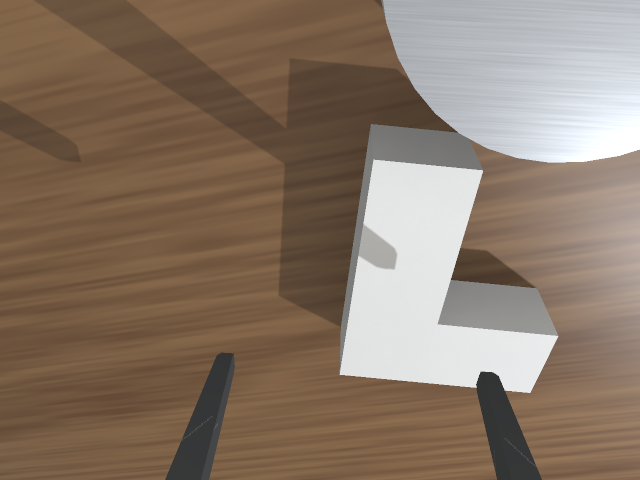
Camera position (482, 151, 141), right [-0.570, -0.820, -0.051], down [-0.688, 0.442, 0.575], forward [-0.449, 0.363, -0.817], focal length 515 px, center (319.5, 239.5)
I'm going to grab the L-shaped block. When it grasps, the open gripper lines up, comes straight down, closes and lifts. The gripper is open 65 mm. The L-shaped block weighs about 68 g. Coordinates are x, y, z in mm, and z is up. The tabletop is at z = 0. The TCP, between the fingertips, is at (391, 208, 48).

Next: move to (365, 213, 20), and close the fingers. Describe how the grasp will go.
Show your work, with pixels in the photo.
Open fingertips: (288, 347) and (480, 361)
Their height above the table: 20 mm
Way in: a finger hits the L-shaped block at (494, 363).
Answer: A finger hits the L-shaped block on the way in.
